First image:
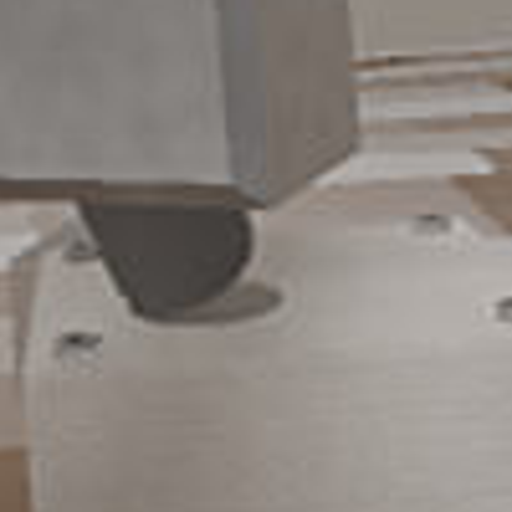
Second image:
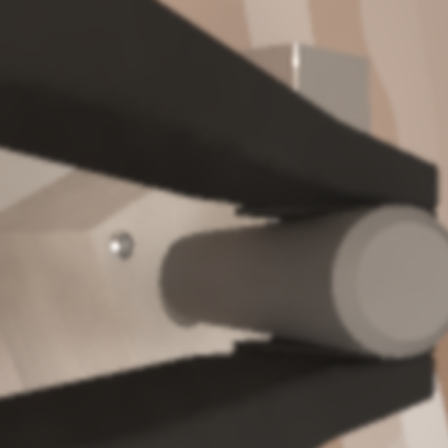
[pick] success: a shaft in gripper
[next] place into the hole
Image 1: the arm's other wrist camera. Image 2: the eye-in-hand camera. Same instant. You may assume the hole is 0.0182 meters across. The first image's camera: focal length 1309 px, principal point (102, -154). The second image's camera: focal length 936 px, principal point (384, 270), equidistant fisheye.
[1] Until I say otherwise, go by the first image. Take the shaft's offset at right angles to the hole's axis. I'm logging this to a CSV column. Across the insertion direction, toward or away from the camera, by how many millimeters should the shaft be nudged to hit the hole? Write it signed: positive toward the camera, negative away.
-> -1.7

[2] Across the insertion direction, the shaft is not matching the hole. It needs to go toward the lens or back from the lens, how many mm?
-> Back from the lens, 1.7 mm.

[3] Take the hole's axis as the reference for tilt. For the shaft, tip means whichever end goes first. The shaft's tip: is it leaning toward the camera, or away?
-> away

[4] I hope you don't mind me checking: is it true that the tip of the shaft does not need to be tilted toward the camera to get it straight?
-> No

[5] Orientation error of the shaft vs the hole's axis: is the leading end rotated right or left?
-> Right

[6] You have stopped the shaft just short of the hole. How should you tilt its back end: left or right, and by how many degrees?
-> Right, 13.5°
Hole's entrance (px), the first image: (205, 301)
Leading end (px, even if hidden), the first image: (186, 262)
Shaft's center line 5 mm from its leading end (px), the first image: (173, 232)
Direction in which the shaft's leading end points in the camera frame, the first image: [0.32, 0.83, 0.45]
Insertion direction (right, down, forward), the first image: [0.08, 1.00, -0.05]
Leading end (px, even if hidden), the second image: (201, 277)
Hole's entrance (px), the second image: (188, 281)
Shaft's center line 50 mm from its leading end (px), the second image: (303, 279)
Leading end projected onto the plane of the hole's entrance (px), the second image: (181, 277)
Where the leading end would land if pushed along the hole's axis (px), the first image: (190, 306)

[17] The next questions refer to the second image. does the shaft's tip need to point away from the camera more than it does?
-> no

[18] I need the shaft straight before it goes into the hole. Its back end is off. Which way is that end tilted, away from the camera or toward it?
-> Toward the camera.
